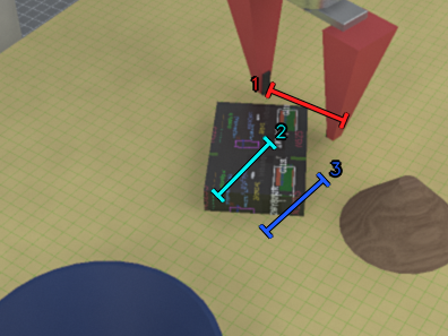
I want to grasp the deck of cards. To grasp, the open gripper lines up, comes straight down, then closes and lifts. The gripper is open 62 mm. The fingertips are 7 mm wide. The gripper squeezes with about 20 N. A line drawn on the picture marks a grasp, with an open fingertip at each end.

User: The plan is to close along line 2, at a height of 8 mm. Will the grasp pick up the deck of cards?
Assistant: No
